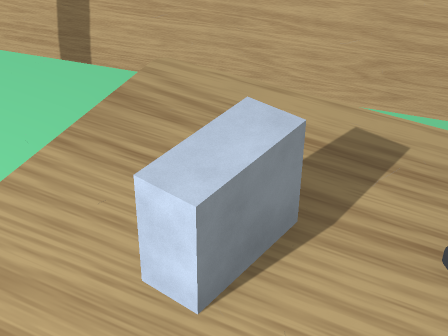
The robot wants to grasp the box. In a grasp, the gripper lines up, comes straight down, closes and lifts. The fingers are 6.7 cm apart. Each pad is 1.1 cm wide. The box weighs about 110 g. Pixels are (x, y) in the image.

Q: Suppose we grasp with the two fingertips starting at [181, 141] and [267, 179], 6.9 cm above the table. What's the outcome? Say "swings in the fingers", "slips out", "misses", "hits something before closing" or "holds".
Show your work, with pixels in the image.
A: Way in: clear.
The fingers overlap it by 1.6 cm from their tips.
Width at the pads: 4.5 cm
Once gripped, the pads press on it head-on.
Weight: about 110 g
Center of mass: [223, 200], 0.5 cm horizontally from the middle of where it's gripped
The pads can hold that.
Answer: holds
